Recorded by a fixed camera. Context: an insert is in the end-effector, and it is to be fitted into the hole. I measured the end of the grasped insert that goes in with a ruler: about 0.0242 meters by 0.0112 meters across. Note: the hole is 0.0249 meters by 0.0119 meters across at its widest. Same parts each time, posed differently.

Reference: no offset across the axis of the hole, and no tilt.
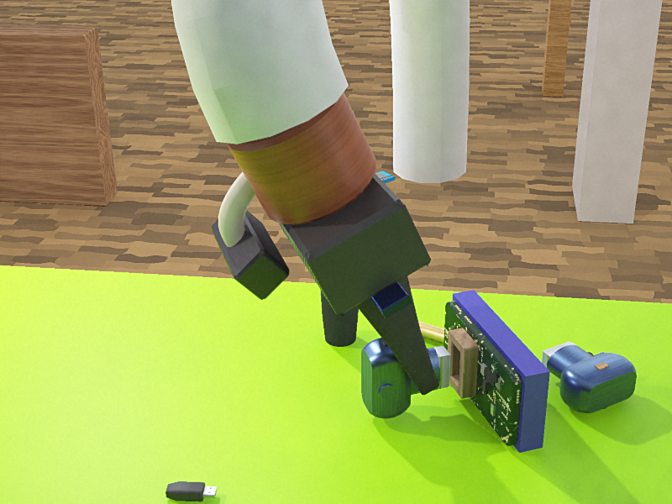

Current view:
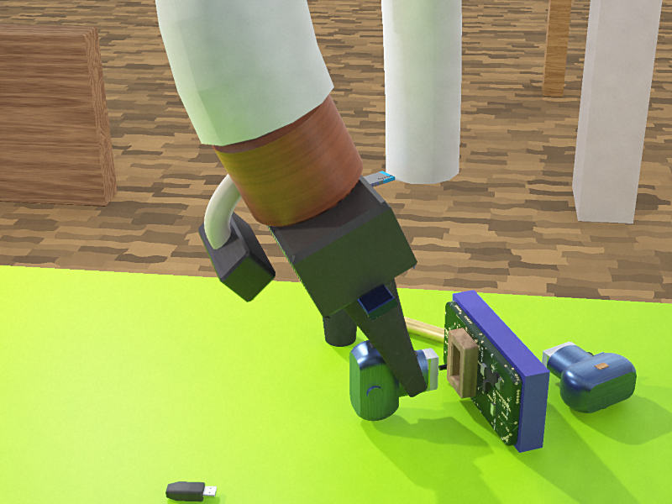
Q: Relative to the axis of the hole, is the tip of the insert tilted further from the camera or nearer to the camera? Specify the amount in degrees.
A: 0°
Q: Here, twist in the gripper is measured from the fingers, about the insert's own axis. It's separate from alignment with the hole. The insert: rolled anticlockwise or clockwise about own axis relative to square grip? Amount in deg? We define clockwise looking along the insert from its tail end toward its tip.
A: 0°
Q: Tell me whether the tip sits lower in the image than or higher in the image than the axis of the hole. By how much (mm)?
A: 0 mm
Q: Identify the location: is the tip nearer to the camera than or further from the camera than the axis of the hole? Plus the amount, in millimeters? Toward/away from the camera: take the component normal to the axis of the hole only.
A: 0 mm
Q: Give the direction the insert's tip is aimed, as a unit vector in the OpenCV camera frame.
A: [0.95, -0.15, 0.27]

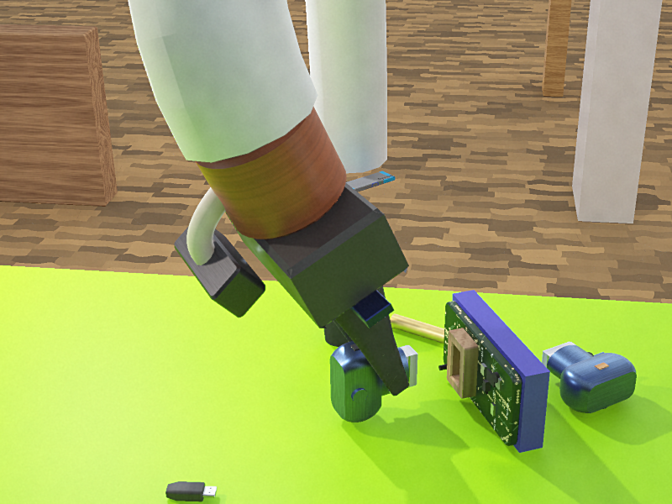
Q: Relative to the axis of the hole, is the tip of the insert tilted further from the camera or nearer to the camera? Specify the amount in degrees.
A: further, 6°
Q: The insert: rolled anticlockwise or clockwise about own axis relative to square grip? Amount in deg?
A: 0°
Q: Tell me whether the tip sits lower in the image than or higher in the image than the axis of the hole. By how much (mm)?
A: higher, 5 mm
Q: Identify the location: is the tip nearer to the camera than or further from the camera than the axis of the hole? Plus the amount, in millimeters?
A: further, 7 mm
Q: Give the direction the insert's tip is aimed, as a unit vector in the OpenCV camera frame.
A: [0.90, -0.22, 0.38]

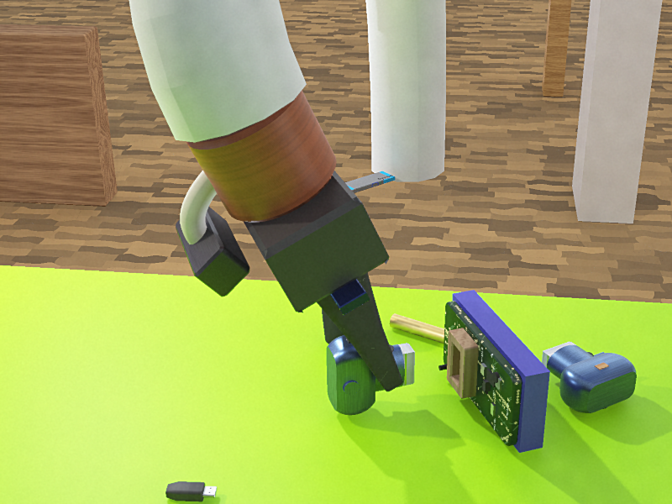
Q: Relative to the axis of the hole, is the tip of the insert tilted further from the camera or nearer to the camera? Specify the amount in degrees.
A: 0°
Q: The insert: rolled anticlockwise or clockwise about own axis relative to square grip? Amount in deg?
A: 0°
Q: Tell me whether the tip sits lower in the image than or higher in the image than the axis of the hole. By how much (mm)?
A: higher, 6 mm
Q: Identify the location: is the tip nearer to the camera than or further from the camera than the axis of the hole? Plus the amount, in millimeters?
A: further, 9 mm
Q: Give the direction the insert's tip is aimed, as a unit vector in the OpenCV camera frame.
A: [0.95, -0.15, 0.27]
